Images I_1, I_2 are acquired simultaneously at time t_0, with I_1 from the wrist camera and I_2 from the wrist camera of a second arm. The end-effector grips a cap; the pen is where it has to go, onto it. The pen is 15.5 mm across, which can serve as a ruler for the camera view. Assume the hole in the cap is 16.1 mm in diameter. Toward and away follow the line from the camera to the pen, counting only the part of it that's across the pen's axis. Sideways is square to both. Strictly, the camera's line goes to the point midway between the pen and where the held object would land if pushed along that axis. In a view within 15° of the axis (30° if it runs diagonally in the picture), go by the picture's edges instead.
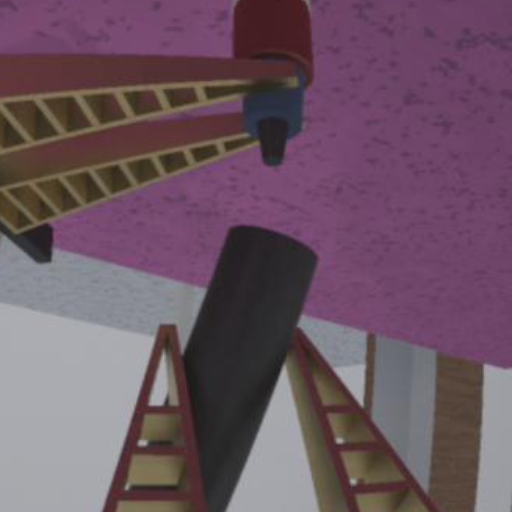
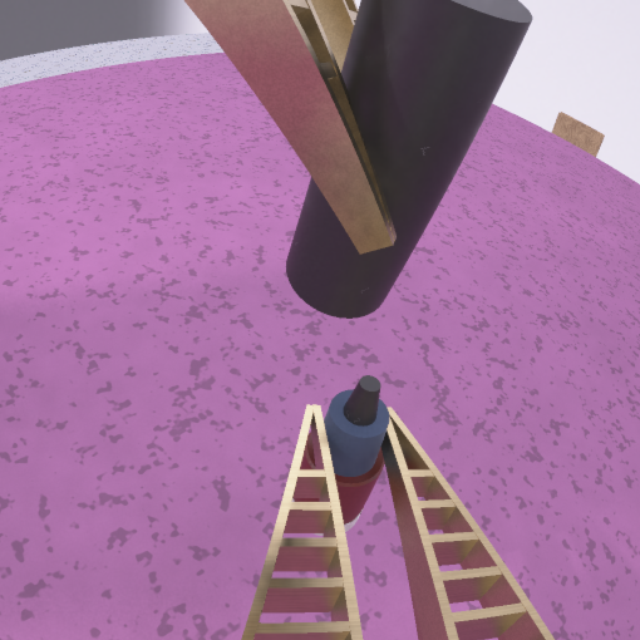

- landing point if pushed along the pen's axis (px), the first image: (276, 134)
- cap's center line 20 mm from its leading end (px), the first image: (239, 342)
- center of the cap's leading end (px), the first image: (273, 245)
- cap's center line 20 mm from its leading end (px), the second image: (372, 192)
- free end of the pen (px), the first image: (272, 161)
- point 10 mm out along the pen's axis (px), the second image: (382, 348)
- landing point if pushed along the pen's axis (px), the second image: (315, 373)
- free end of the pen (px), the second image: (370, 383)

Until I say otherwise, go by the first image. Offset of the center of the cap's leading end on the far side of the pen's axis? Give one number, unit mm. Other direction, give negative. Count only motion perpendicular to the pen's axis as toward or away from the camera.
-11.7

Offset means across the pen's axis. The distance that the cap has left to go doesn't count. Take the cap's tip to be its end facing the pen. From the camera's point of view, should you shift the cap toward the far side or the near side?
The far side

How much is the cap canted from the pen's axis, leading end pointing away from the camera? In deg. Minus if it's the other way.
-6

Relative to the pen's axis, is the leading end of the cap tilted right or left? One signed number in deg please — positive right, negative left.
15

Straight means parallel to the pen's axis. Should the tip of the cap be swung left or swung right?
It should be swung left.

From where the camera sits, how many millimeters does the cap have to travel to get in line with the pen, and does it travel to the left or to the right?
0.8 mm, to the left

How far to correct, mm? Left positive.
0.8 mm
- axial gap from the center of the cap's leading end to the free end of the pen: 25.1 mm
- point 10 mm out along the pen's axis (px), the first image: (271, 201)
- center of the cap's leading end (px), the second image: (337, 275)

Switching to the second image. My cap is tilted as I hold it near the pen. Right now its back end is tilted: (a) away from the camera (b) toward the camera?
b

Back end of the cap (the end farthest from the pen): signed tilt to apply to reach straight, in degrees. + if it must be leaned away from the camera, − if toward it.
14°
